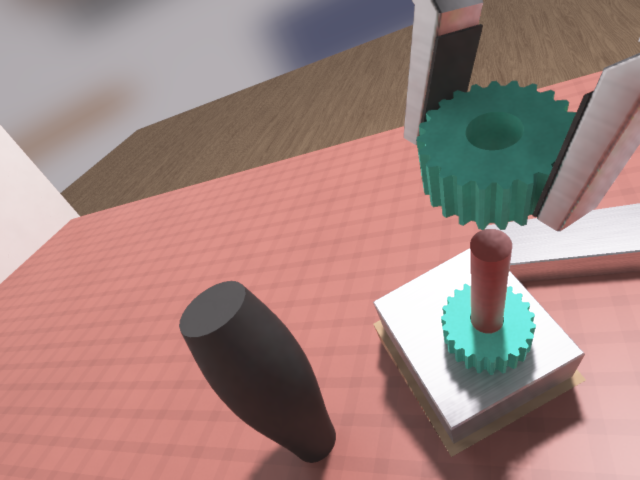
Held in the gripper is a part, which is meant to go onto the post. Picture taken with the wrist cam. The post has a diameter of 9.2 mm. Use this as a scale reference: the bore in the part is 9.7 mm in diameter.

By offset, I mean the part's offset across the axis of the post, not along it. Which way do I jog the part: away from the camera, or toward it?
toward

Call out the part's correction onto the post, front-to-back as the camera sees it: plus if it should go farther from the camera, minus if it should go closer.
-3 mm
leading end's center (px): (492, 174)
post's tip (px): (490, 245)
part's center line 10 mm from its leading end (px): (493, 137)
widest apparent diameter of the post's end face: 43 px
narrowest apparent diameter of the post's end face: 33 px
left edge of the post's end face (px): (469, 244)
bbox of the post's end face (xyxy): [469, 228, 512, 262]
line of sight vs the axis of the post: 32.9°
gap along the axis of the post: 21 mm
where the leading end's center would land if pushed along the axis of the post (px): (489, 232)
